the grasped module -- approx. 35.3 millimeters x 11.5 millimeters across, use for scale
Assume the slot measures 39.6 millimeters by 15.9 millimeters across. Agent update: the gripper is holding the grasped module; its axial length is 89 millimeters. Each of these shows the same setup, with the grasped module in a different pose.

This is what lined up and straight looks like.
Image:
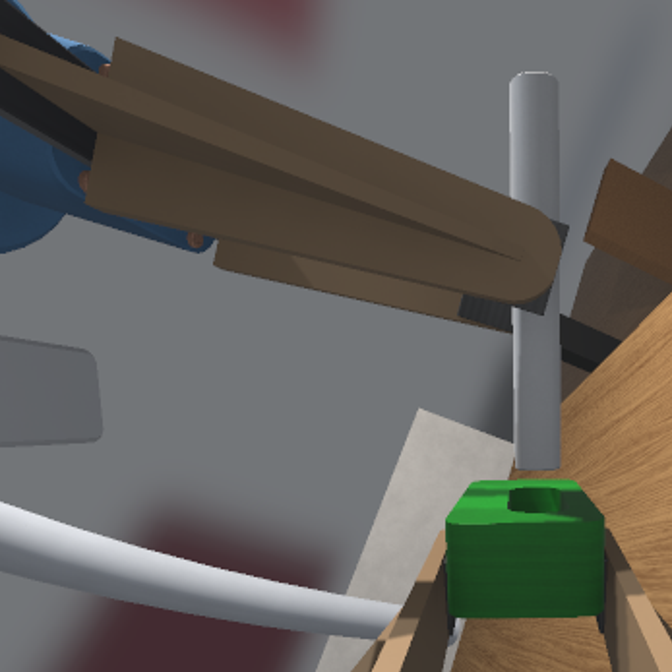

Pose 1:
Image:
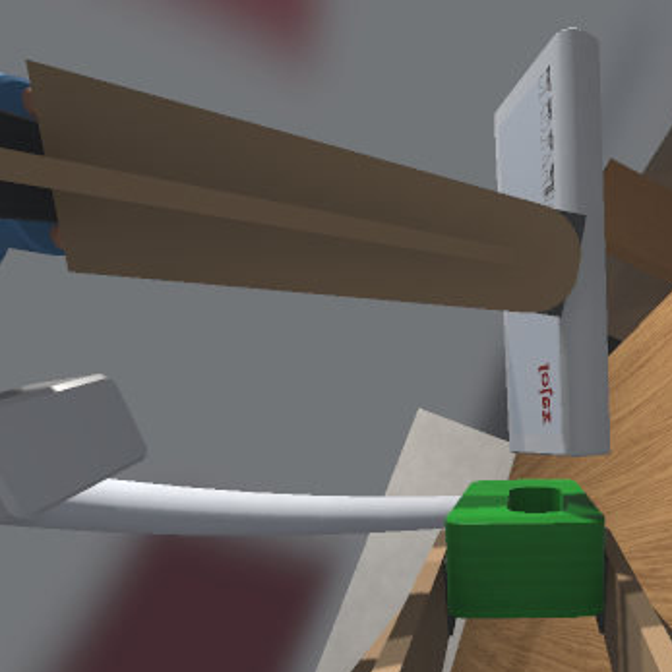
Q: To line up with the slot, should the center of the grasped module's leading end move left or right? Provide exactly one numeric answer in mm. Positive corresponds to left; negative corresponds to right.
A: +5.3
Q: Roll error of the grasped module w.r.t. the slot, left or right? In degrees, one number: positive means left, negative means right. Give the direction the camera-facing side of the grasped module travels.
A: -30
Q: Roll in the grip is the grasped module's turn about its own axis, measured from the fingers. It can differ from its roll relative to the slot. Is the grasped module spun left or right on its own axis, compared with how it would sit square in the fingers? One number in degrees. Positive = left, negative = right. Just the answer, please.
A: -29
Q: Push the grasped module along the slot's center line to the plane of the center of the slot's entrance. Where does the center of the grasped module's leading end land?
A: [555, 504]
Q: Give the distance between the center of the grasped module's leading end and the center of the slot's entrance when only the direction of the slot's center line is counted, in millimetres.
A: 13.4

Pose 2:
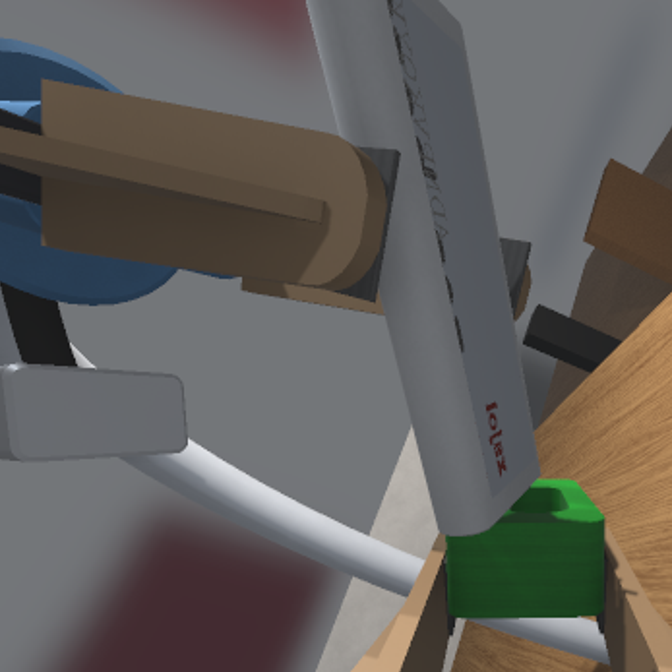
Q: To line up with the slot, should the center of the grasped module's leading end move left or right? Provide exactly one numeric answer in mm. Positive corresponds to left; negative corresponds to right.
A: -10.0
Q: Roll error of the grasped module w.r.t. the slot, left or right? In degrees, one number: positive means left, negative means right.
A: +23
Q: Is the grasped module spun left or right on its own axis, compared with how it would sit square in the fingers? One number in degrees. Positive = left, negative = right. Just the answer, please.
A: -5
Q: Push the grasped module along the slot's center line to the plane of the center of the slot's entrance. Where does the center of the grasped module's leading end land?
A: [496, 523]
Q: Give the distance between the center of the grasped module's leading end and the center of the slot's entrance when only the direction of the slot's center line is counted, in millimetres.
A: 5.2
